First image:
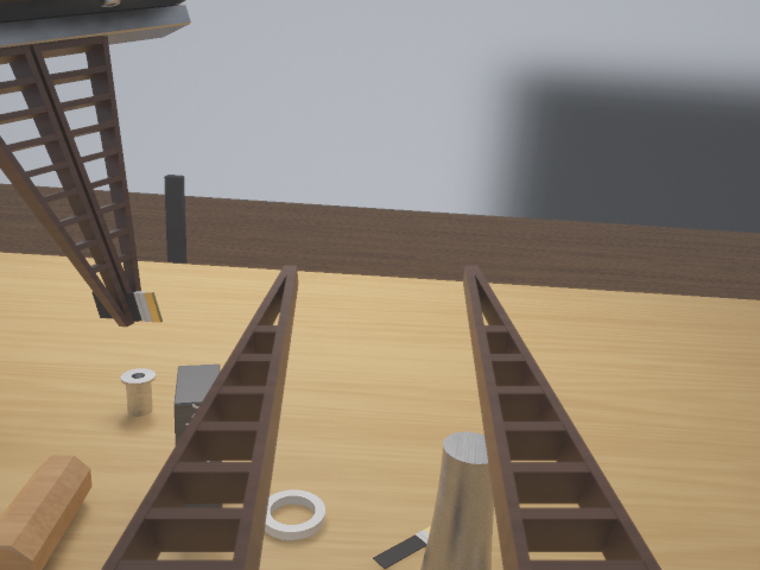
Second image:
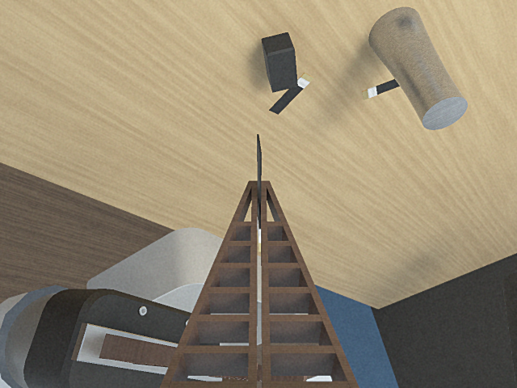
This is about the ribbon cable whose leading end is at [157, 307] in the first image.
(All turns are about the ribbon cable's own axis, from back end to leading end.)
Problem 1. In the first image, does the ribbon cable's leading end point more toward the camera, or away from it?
toward

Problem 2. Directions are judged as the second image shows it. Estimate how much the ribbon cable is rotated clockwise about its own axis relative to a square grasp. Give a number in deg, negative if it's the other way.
-4.5

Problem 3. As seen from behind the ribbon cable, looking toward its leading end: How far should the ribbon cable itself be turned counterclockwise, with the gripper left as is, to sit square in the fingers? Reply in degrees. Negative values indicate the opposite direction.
-4.5

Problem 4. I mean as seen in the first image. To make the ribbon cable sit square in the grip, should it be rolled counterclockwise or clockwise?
counterclockwise
